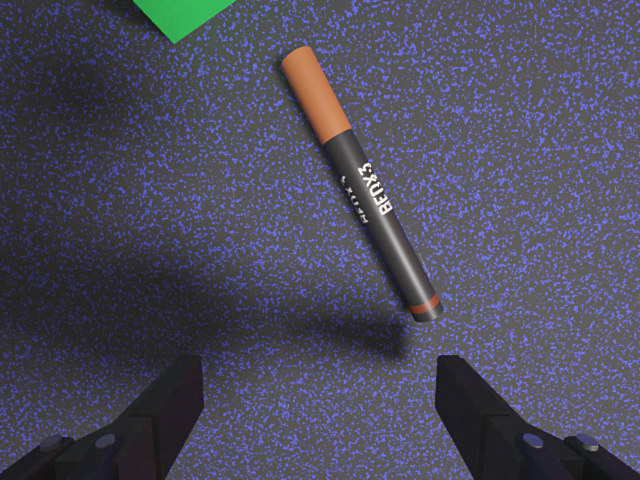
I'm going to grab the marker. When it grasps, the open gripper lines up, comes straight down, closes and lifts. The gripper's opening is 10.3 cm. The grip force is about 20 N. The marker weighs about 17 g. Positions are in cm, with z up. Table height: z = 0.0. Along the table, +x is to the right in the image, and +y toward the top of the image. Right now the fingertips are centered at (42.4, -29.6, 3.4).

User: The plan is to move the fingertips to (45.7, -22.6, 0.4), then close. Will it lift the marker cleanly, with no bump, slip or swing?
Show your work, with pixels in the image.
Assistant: Open fingertips: (282, 218) and (485, 218)
Their height above the table: 0.4 cm
Way in: clear.
The fingers overlap it by 1.2 cm from their tips.
Width at the pads: 3.0 cm
Once gripped, the pads press on it head-on.
Weight: about 17 g
Center of mass: (365, 192), 1.5 cm horizontally from the middle of where it's gripped
The pads can hold that.
Answer: Yes
